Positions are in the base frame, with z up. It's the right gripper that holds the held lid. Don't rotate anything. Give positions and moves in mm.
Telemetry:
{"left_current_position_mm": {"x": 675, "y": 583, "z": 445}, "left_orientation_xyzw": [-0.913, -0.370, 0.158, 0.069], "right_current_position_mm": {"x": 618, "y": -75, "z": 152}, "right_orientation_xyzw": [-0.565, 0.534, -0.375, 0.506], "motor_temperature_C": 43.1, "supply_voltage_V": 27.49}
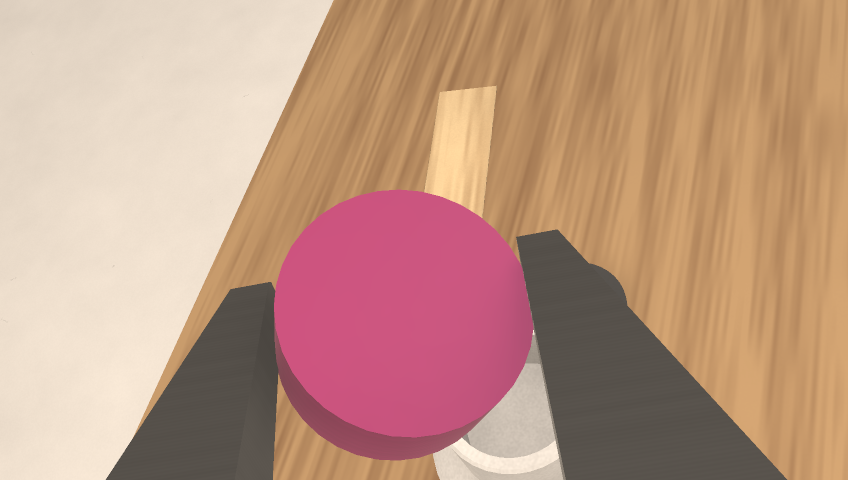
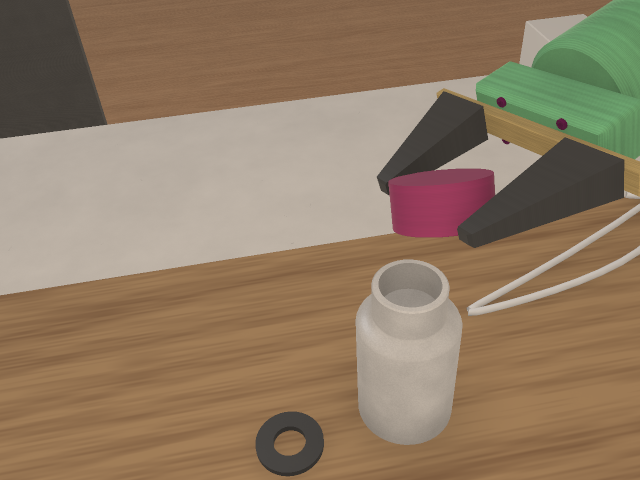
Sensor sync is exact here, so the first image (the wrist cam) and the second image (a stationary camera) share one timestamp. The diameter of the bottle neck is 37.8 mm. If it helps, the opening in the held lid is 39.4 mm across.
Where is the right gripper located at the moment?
{"x": 618, "y": -75, "z": 152}
